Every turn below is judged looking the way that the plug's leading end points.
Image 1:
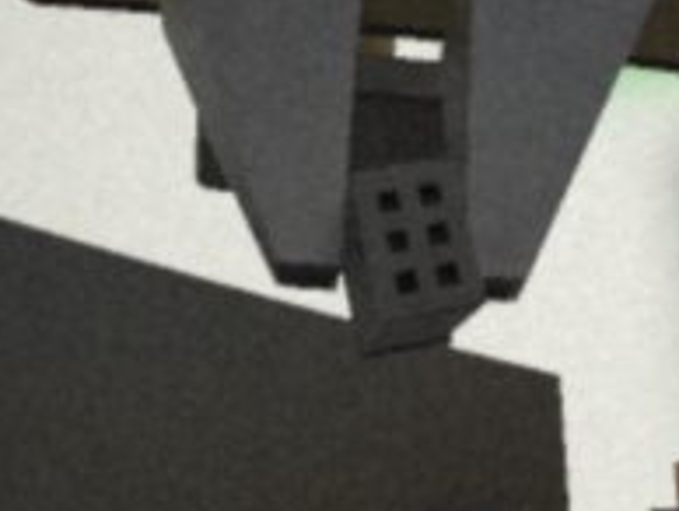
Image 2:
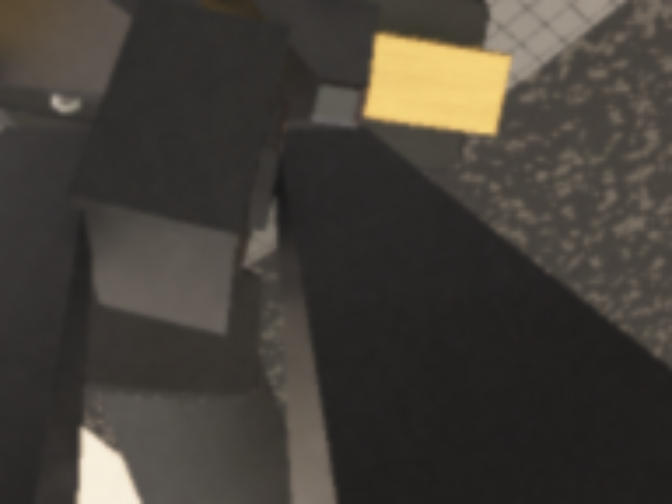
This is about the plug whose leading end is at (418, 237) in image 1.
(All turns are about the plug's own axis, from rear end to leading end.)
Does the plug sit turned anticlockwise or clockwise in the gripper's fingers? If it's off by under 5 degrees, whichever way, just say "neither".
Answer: Clockwise
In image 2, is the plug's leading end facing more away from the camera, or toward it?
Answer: Away
